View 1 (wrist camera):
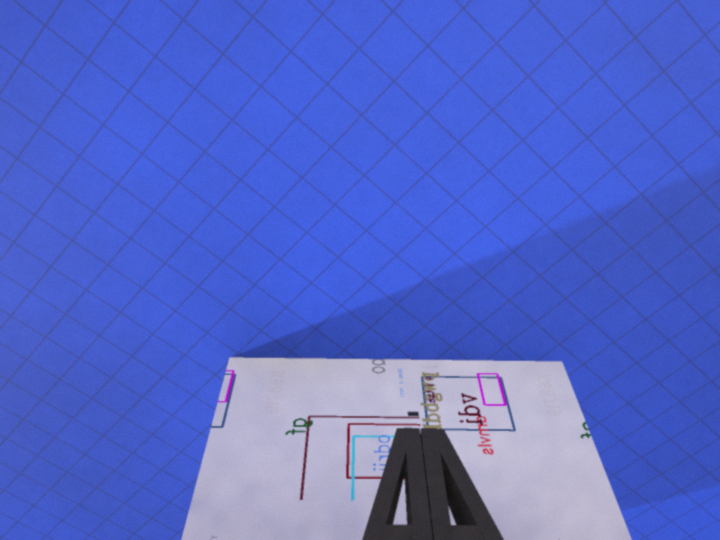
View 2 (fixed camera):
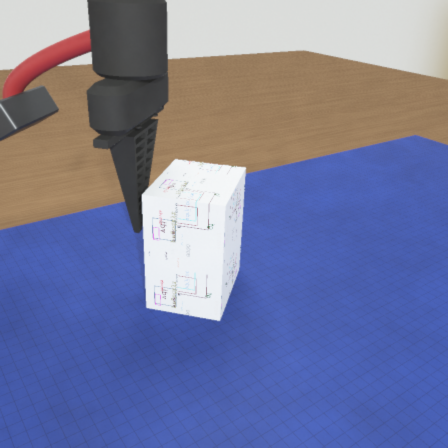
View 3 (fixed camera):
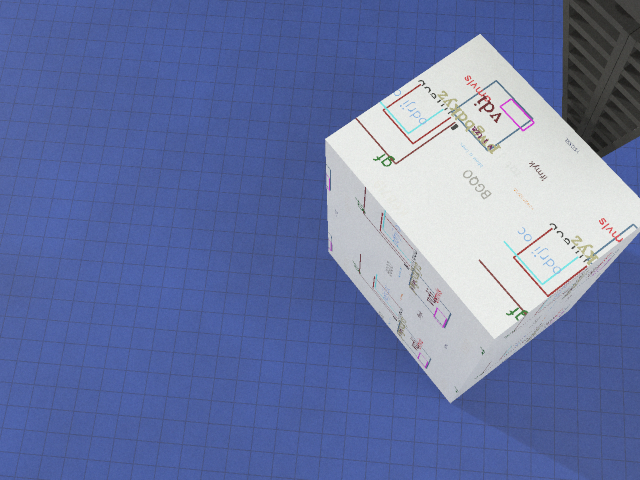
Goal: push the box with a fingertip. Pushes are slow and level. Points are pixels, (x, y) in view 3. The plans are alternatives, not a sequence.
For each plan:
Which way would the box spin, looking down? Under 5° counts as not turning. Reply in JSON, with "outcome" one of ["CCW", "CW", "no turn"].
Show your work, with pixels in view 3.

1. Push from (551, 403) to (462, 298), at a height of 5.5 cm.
Center of mass: (463, 236)
Looking along the push, its line passes 1.6 cm left of the center of mass.
Pushing on the left turns it clockwise.
Answer: {"outcome": "CW"}

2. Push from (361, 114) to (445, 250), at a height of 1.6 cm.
Center of mass: (463, 236)
Looking along the push, its line passes 0.1 cm left of the center of mass.
That leaves almost no lever to turn it.
Answer: {"outcome": "no turn"}
